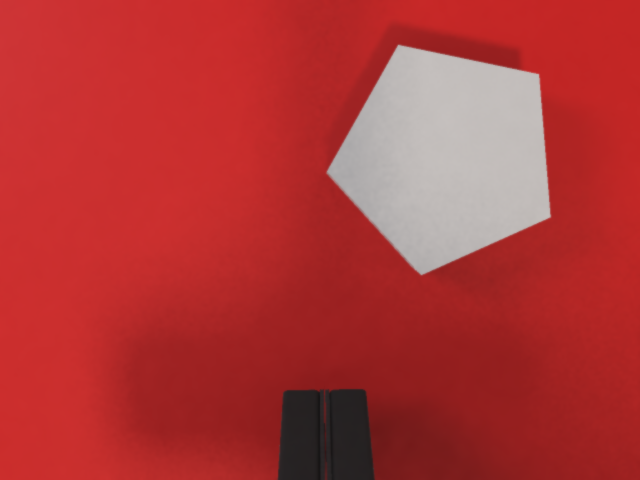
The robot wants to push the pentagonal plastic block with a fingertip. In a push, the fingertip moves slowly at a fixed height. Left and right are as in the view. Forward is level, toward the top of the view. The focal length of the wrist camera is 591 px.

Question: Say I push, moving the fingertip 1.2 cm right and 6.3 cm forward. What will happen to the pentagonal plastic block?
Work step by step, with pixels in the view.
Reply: The push goes from [325, 423] to [377, 158].
In the view, it goes mostly up.
The center of mass is at [440, 159].
The push's line passes left of the center of mass.
Pushing up, left of the center of mass, turns it clockwise.
Answer: It slides, and turns clockwise by about 30° (seen from above).
